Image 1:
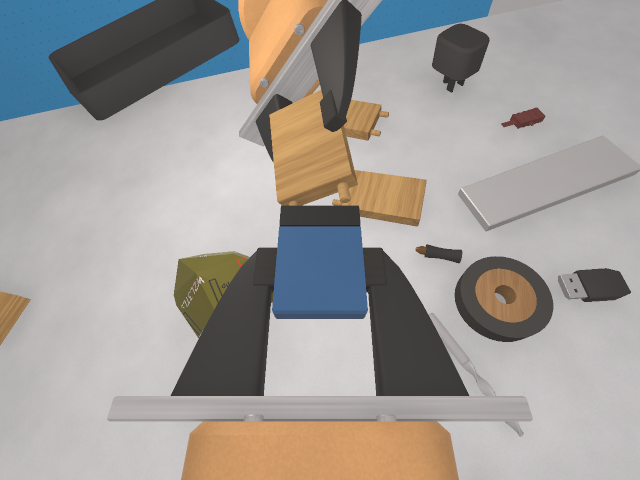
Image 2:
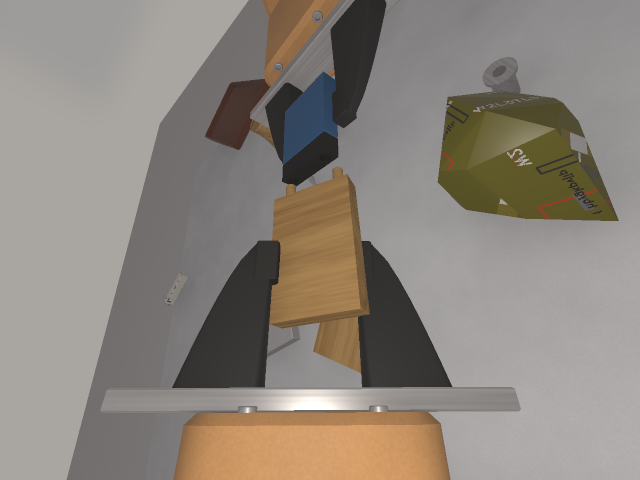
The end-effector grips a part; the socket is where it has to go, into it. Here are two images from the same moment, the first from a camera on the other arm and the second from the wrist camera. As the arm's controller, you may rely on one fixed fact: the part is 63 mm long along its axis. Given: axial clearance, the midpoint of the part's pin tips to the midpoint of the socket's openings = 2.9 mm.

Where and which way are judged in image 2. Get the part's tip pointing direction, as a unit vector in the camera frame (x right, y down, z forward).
[-0.03, -0.87, 0.49]
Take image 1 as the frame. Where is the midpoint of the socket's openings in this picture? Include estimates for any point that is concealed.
[320, 211]
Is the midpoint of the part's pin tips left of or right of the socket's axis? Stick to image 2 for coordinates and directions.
right
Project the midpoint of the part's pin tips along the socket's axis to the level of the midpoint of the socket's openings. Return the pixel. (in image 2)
[313, 172]
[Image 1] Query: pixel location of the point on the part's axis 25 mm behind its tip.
[312, 163]
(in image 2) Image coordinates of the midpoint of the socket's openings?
[308, 170]
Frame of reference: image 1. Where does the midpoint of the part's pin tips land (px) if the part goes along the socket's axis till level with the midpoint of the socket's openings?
[319, 215]
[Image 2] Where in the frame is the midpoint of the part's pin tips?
[313, 178]
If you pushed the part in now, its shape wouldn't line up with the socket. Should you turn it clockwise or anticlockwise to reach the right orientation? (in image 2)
Turn it anticlockwise.
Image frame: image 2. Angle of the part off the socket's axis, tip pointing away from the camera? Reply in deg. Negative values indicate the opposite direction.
9
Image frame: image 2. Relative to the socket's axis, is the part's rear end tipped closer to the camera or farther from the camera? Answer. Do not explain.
closer
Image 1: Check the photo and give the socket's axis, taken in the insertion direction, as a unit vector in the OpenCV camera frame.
[0.00, 0.86, -0.52]
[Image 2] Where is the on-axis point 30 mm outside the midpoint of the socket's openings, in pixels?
[307, 233]
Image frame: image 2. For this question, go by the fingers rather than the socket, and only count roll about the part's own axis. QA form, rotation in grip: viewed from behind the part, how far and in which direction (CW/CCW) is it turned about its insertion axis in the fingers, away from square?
28° CCW
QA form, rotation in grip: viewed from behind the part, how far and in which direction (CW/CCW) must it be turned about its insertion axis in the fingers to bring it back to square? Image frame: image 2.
28° CW
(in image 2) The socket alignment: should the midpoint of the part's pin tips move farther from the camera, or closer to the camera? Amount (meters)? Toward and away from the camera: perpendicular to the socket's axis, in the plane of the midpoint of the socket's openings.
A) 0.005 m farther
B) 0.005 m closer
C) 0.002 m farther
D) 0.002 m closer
D
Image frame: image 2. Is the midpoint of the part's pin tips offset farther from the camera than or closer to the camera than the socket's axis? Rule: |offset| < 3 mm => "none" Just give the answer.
none
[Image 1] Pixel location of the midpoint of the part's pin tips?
[319, 210]
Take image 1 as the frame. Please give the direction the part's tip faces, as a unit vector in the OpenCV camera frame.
[0.14, 0.89, -0.44]
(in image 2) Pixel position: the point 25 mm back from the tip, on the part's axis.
[314, 225]
